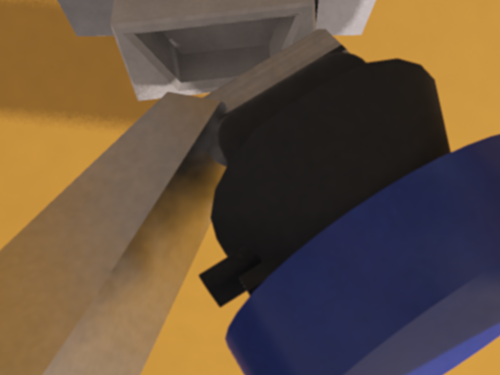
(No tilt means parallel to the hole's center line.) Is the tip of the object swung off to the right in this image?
No.
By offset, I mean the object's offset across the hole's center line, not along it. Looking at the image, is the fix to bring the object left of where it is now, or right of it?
The fix is to bring it left.
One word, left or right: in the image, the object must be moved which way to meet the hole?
left
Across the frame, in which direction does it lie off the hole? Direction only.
right
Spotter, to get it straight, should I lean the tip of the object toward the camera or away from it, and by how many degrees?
Toward the camera, 3°
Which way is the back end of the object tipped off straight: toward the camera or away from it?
The back end is tipped toward the camera.
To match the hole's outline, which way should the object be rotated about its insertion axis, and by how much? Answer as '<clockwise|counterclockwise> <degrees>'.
clockwise 8
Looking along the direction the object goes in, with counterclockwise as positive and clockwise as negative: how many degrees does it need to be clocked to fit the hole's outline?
-8°
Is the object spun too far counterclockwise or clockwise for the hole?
Counterclockwise
